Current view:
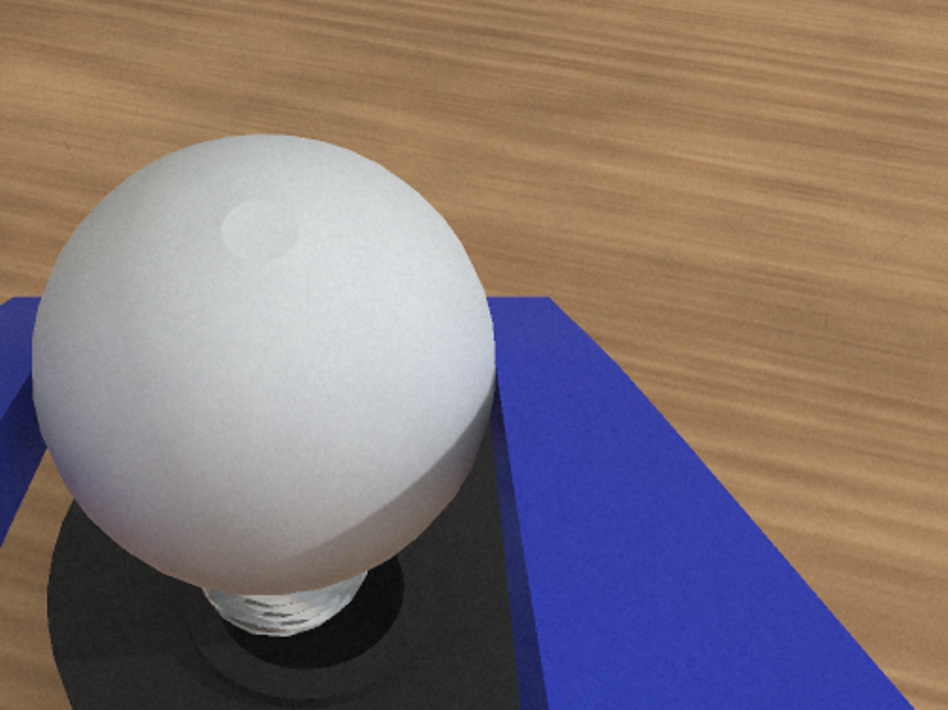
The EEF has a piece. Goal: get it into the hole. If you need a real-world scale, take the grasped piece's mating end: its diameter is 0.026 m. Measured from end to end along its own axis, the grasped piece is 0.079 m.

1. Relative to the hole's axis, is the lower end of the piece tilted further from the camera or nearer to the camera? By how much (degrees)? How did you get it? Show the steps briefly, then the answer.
If it were straight, the piece would be seen about 37° from end-on
It's seen about 20° from end-on
Its top leans 37 - 20 = 17° nearer to the camera, so its lower end points further from the camera
Final answer: 17° further
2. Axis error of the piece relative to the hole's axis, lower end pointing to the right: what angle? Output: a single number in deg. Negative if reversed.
-1
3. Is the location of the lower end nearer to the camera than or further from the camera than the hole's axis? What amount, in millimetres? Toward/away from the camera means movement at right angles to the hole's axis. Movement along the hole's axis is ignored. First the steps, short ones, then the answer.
Lower end at [281, 552], hole at [310, 586]
Gap along the axis ≈ 4.4 mm
Pushed straight in, it lands at [283, 570]
Its miss has a component of 19.3 px further from the camera
Scale that way ≈ 5.59 px/mm
Offset = 19.3 / 5.59 = 3.5 mm
Final answer: 3.5 mm further
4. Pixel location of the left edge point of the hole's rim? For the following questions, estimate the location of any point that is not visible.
[216, 597]
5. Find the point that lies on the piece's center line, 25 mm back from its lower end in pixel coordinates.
[277, 482]
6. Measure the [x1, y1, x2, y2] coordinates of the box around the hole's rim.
[216, 513, 403, 668]
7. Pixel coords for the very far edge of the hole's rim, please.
[303, 513]
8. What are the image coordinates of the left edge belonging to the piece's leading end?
[200, 560]
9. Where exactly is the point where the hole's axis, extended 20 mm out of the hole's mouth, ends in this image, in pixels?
[303, 499]
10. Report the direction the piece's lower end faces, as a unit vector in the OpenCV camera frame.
[-0.07, 0.50, 0.86]
